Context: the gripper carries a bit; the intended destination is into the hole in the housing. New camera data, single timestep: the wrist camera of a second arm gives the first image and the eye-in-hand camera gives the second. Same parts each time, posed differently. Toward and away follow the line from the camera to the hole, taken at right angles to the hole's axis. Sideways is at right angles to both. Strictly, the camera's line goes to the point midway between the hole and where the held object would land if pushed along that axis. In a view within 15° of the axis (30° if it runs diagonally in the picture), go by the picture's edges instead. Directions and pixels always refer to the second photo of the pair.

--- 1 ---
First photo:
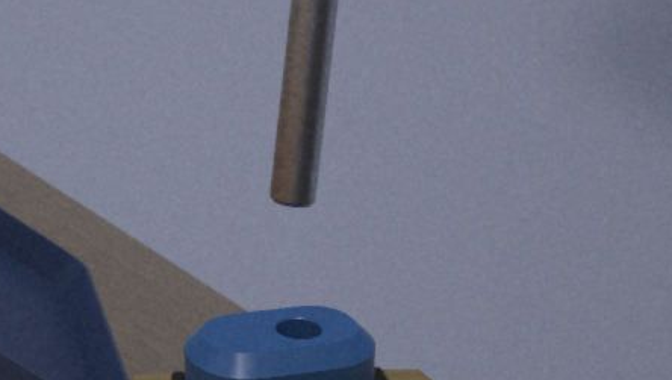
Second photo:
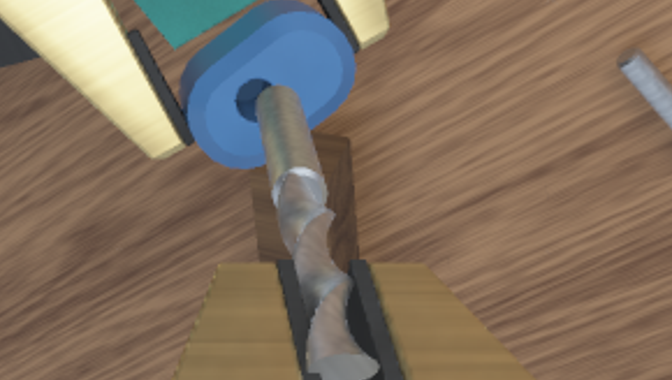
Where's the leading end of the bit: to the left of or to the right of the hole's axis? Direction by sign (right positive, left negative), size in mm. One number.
0.1

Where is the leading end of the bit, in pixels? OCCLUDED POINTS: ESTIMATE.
x=278, y=105

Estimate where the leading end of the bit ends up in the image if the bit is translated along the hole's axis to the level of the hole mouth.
x=258, y=79

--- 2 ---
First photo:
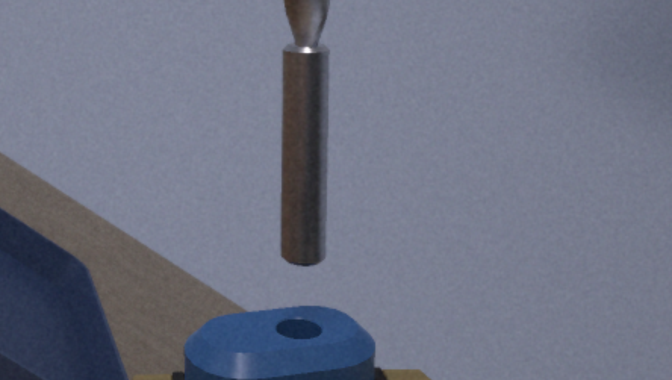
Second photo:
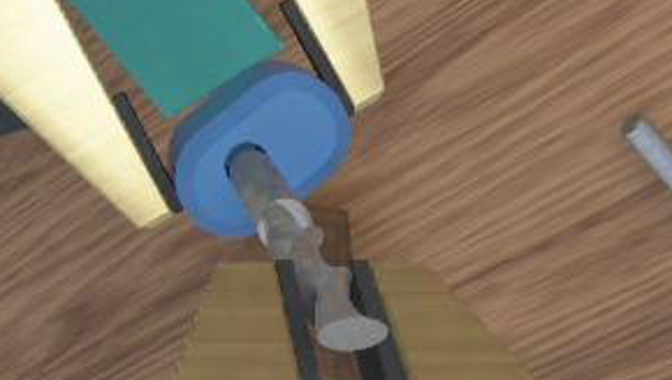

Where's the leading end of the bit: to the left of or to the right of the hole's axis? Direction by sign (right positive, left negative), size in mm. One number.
-0.9

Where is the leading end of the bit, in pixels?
x=251, y=172

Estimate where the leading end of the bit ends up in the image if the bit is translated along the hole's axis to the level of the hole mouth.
x=241, y=157

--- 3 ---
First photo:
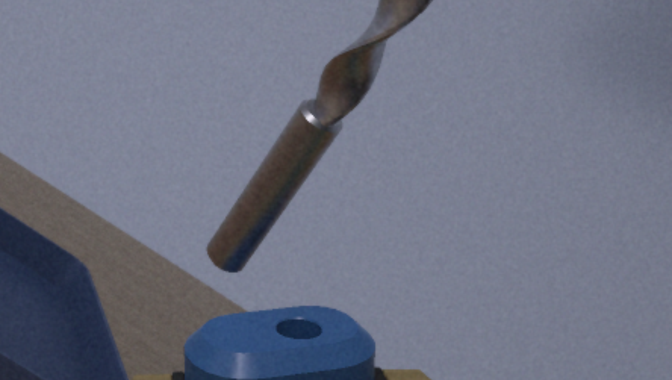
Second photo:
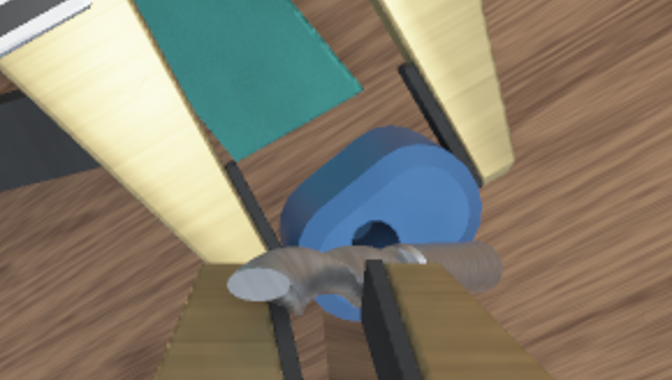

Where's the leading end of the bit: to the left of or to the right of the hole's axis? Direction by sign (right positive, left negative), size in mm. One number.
11.4

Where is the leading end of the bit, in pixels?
x=479, y=266

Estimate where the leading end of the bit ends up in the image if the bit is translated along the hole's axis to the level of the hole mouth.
x=461, y=250

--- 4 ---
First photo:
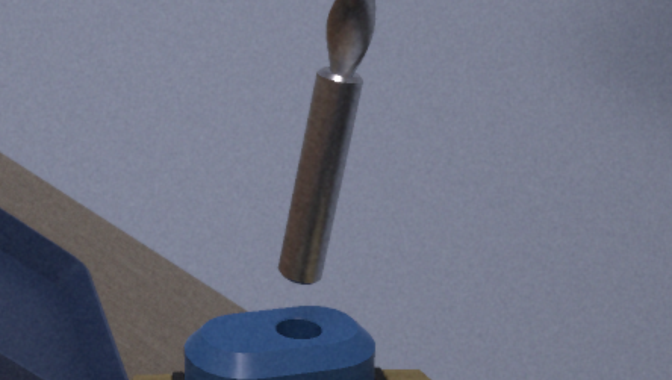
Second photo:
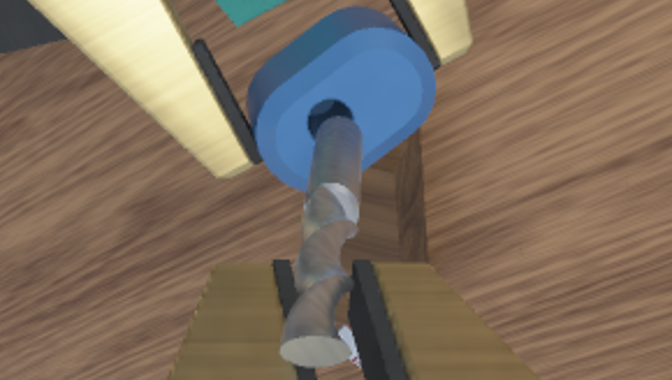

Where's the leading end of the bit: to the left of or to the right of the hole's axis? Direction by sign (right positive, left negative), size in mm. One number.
0.0

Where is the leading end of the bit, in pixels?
x=339, y=137

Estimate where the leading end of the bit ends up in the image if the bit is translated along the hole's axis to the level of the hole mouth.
x=331, y=122

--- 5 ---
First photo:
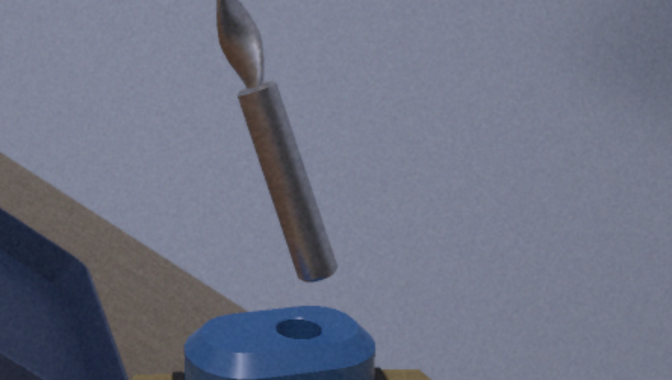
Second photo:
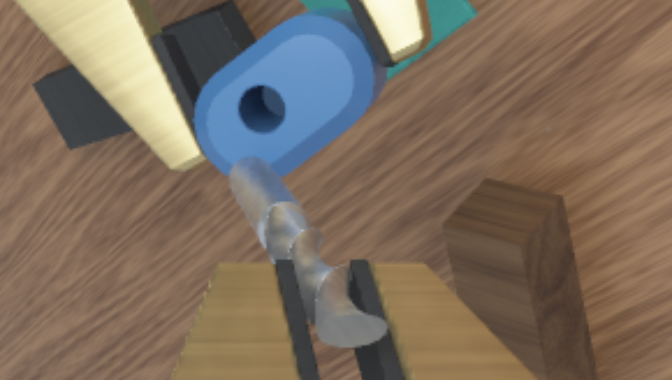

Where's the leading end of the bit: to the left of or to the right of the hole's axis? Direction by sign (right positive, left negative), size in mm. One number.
-0.5

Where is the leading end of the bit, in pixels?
x=251, y=178

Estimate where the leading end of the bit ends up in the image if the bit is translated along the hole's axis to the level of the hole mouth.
x=258, y=172
